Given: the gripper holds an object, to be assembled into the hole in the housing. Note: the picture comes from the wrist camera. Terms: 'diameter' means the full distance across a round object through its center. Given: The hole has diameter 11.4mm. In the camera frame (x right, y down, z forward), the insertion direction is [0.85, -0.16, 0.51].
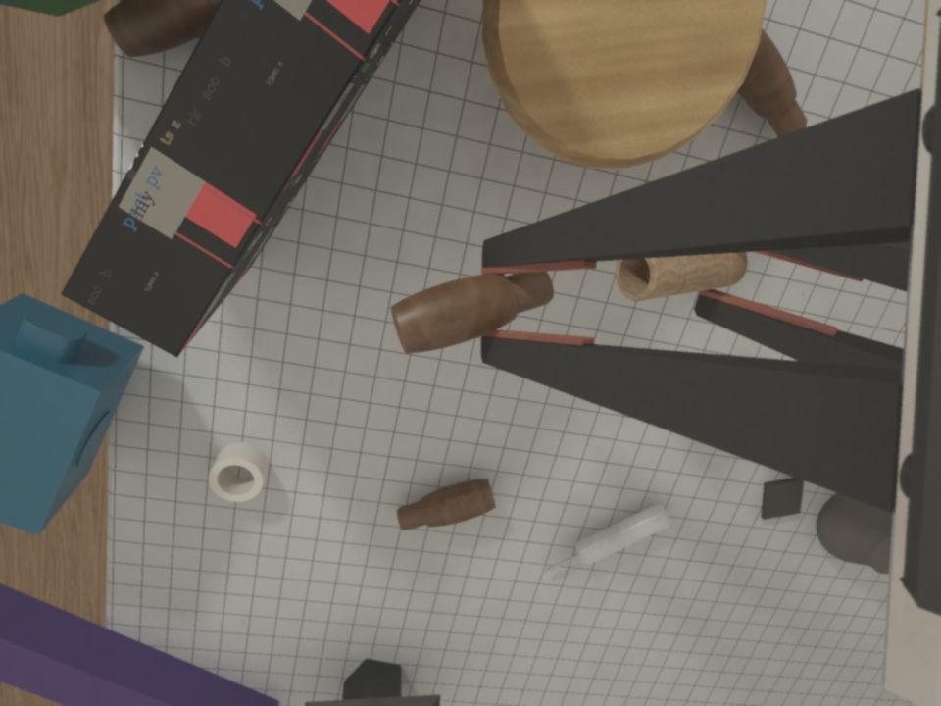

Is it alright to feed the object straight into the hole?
Not yet. Swing the object's rear end 9.1° toward the top of the picture and 18.7° to the near side, pivoting on its tip. Move the object 2.9 mm to the near side. Then push it straight in.
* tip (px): (546, 284)
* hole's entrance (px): (634, 274)
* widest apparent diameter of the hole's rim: 41 px
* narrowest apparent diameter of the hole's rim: 31 px
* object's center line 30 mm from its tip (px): (435, 318)
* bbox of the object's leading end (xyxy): [539, 268, 553, 300]
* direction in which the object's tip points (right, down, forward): [0.93, -0.30, 0.19]
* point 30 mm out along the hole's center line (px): (549, 285)

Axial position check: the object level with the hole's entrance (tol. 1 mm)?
no
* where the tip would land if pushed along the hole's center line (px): (626, 273)
